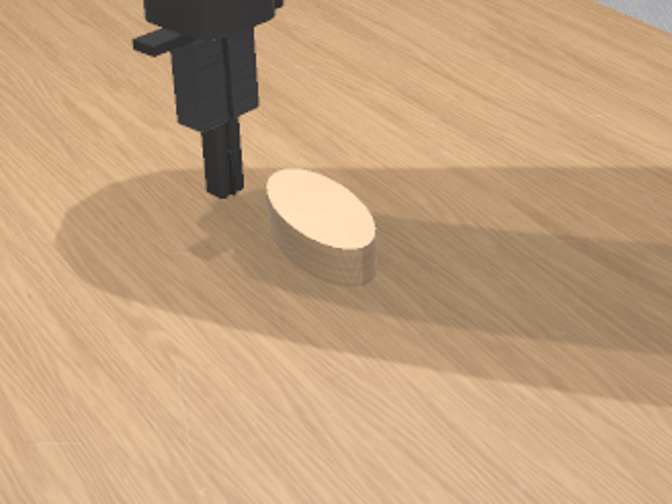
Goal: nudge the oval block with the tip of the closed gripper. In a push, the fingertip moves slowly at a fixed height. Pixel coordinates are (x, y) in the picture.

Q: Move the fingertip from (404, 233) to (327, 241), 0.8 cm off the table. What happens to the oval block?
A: It slides, and turns clockwise by about 30° (seen from above).
